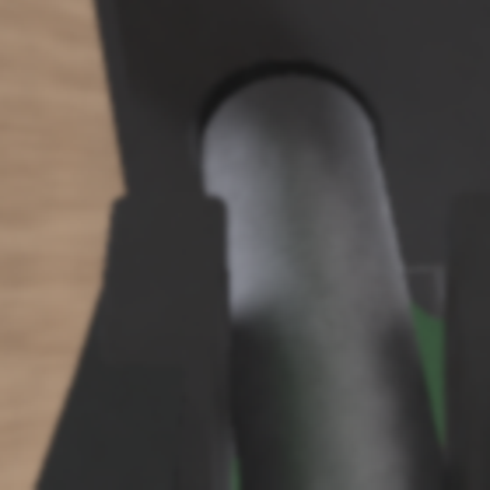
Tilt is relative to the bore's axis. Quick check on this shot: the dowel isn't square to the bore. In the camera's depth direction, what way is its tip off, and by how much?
Away from the camera, 2°
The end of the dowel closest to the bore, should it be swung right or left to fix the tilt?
It should be swung right.
